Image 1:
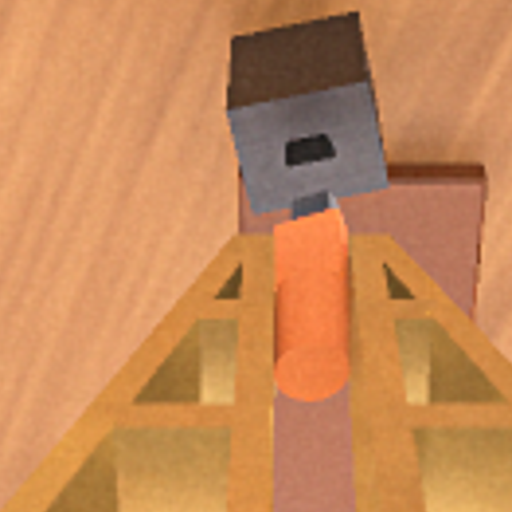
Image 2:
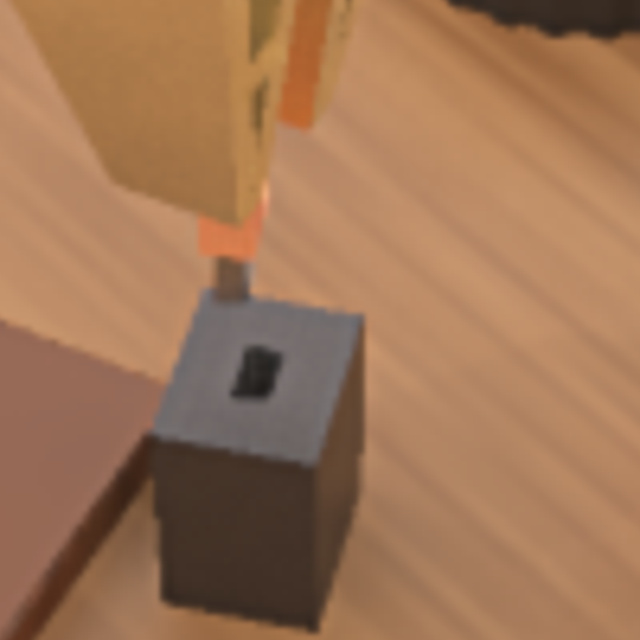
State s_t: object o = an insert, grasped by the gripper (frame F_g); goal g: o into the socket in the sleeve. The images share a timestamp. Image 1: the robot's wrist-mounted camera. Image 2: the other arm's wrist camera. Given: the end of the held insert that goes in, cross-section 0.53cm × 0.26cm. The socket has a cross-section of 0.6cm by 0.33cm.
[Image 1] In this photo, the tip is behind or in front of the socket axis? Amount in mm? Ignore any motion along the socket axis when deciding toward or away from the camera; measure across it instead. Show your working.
Image 1: tip at x=313, y=204, socket at x=308, y=150
Image 2: tip at x=235, y=283, socket at x=258, y=373
Let g be the gap along the axis, d the offset away from image 1's camera, and s the offset to the right in image 1
s ≈ 0.3 mm
In image 1 it looks 5.9 mm out along the axis: 0.43 g + 0.9 d = 5.9
In image 2 it looks 7.2 mm out along the axis: 0.65 g + 0.33 d - 0.68 s = 7.2
Solving: g = 10.6 mm, d = 1.5 mm
Answer: 1.5 mm behind
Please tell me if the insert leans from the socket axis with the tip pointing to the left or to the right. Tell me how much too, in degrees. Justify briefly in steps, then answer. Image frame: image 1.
Tip at x=313, y=204
30 mm back along its center line: x=311, y=359
If it were straight, that would be at x=319, y=358
The difference has a component of 8.1 px to the left
At about 10.96 px/mm, that's 8.1 / 10.96 = 0.7 mm
Its back end leans asin(0.7 / 30) = 1° that way, so its tip points to the right
Answer: 1° right
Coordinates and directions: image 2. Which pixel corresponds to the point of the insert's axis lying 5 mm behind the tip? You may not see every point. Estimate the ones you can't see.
x=234, y=238
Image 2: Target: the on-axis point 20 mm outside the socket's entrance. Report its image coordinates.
x=252, y=202
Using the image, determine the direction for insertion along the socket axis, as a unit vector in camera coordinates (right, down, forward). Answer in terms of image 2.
[-0.06, 0.68, 0.73]
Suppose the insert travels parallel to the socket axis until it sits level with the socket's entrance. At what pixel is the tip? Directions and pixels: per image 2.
x=239, y=370
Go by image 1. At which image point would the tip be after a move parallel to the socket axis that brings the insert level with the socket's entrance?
x=311, y=162
